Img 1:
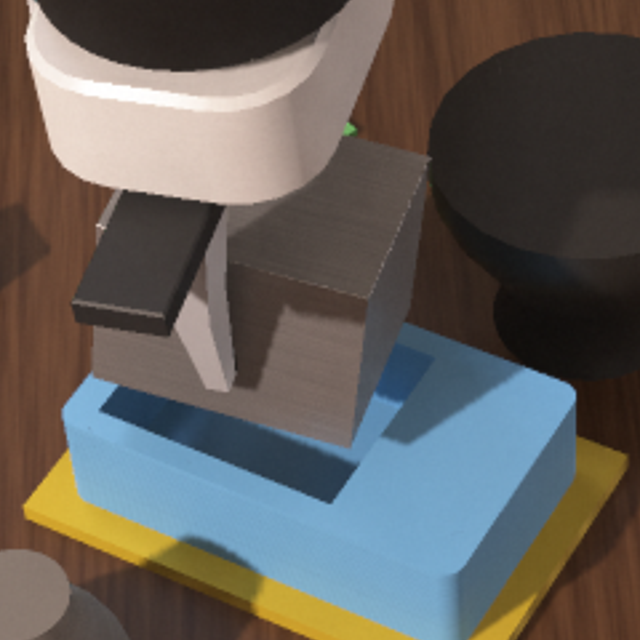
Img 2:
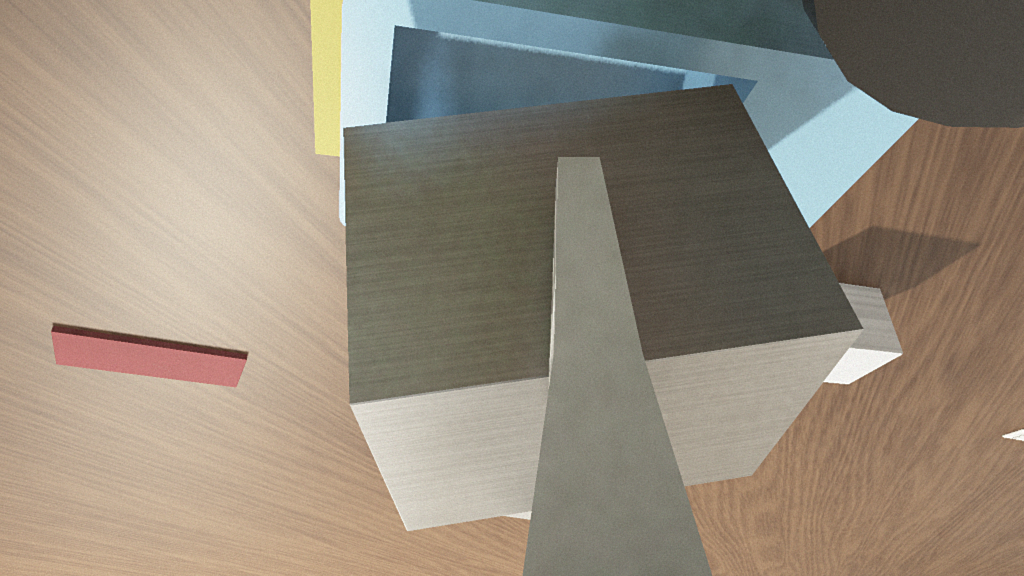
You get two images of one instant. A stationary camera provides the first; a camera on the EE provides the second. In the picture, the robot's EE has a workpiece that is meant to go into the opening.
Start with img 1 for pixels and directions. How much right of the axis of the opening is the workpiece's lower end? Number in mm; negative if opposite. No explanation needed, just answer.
-1.8
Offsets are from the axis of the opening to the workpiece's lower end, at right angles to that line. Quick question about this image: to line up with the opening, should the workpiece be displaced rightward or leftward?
It should be displaced rightward.
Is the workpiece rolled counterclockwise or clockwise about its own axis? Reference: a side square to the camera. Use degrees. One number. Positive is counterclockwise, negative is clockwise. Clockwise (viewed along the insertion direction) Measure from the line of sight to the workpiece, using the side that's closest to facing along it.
-15
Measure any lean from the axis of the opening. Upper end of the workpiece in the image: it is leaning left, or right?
right
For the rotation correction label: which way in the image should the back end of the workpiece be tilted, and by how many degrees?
Left, 8°
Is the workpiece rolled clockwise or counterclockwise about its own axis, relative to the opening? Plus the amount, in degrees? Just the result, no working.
Counterclockwise, 13 deg
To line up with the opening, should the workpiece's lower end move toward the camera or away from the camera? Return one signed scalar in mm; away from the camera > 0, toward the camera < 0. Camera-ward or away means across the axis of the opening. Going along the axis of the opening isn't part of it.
-1.2
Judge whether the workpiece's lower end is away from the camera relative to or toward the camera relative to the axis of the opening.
Away
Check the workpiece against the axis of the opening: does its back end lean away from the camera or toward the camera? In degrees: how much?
Away, 2 deg
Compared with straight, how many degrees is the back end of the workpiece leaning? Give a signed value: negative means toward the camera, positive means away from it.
+2°
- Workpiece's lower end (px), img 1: (253, 342)
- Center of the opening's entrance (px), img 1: (267, 384)
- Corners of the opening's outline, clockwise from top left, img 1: (208, 271), (436, 357), (330, 504), (98, 410)
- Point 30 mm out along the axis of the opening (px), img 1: (256, 280)
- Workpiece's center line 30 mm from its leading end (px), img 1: (262, 230)
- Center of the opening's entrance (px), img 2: (547, 155)
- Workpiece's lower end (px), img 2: (538, 210)
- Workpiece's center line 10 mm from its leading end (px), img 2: (550, 259)
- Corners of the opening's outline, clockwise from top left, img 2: (394, 25), (758, 80), (648, 241), (377, 215)
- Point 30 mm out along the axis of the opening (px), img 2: (561, 313)
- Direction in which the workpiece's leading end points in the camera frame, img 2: [-0.16, -0.80, 0.57]
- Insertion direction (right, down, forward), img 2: [-0.04, -0.86, 0.51]
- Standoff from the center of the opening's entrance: 11.5 mm
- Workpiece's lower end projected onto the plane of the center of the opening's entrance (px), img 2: (534, 154)
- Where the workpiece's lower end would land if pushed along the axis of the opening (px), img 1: (257, 380)
